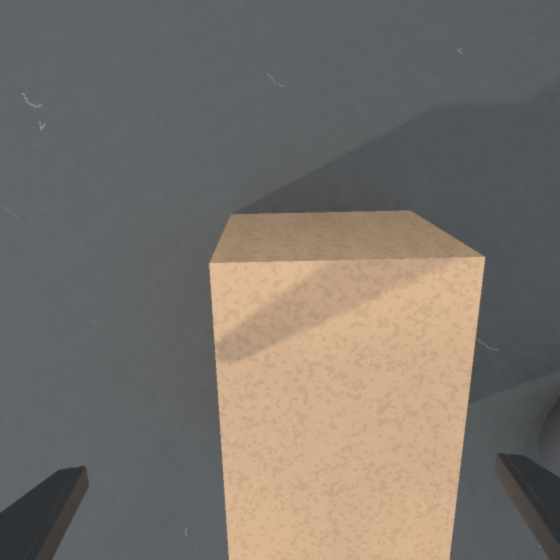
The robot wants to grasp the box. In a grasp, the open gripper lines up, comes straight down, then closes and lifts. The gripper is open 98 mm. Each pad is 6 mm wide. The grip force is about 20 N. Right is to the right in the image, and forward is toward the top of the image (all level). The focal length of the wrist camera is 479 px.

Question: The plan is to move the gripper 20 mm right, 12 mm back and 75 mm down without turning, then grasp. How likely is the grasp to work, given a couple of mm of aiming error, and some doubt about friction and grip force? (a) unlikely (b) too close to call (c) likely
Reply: c
